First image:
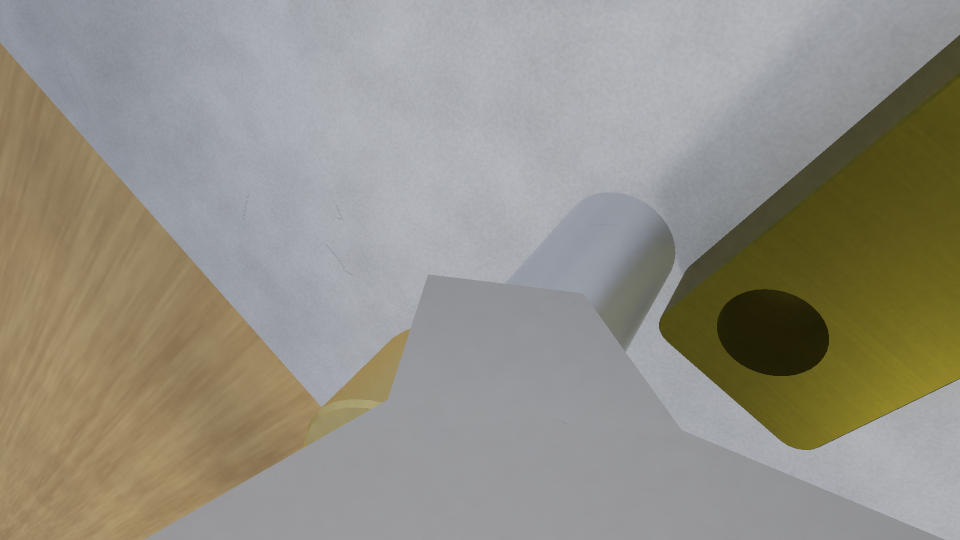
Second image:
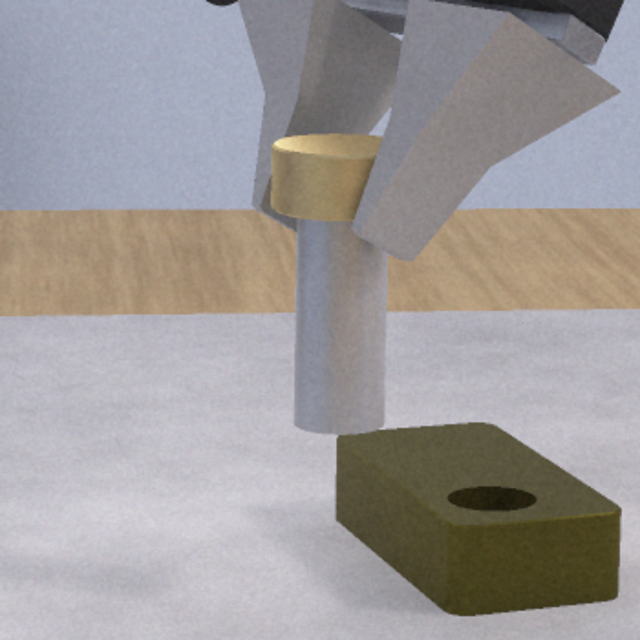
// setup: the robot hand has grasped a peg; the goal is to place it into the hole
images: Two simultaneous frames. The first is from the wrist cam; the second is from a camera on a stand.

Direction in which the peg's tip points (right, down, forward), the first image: [0.48, -0.49, 0.73]
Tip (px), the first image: (617, 245)
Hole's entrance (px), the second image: (492, 498)
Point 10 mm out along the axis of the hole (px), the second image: (493, 451)
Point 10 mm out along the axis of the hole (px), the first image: (760, 367)
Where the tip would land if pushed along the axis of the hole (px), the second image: (337, 506)
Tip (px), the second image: (339, 423)
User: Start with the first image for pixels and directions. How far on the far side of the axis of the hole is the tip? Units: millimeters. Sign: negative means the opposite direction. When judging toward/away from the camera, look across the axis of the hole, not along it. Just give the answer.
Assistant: -15.5
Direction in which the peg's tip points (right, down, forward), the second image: [-0.04, 0.99, 0.17]
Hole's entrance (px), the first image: (770, 333)
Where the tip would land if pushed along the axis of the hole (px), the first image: (649, 200)
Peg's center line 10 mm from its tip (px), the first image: (593, 277)
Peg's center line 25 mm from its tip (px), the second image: (341, 300)
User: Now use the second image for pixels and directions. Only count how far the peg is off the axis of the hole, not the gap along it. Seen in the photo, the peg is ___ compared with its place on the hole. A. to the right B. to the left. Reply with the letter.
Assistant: B
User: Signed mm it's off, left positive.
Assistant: 31.2 mm
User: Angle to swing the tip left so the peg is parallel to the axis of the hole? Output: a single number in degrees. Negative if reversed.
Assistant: 0
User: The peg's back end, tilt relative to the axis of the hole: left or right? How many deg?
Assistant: 0°
